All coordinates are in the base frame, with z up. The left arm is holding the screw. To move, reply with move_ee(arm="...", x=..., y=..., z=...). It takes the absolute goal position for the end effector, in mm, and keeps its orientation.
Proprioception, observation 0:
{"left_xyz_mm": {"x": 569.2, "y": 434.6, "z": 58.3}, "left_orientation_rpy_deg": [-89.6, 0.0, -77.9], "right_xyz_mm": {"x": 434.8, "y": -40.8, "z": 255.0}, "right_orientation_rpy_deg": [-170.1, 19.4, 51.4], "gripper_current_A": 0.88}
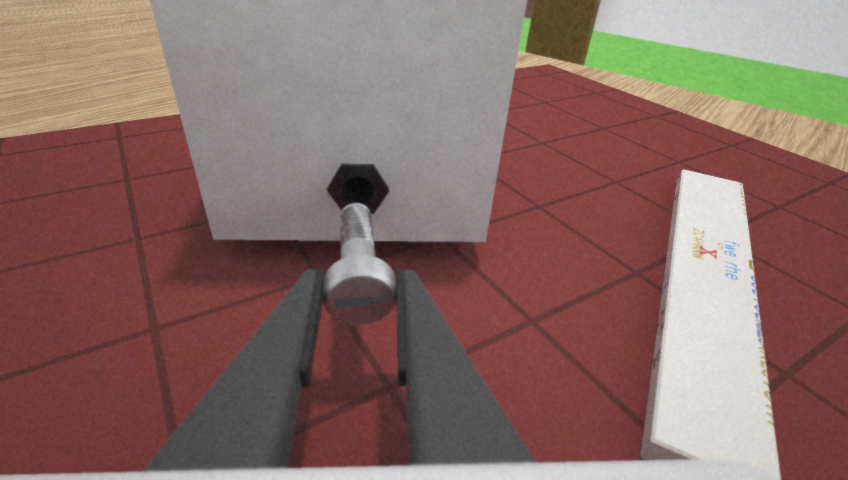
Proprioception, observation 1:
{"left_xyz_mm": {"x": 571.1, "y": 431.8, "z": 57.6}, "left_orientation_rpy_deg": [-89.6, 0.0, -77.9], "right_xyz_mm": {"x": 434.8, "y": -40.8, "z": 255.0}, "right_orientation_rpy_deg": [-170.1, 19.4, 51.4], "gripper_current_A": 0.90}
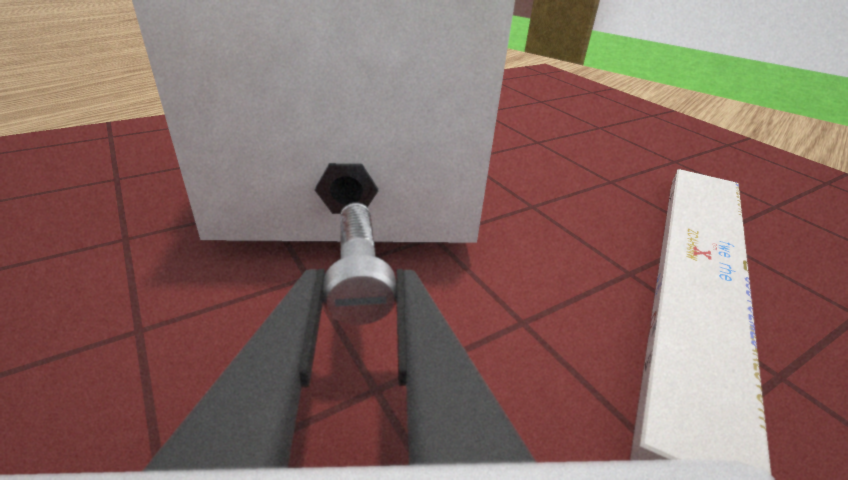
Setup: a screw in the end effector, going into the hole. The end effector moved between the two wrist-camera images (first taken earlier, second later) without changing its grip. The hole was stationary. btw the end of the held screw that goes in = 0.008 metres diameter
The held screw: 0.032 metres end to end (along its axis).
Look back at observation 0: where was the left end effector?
{"x": 569.2, "y": 434.6, "z": 58.3}

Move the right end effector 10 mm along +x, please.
move_ee(arm="right", x=444.8, y=-40.8, z=255.0)
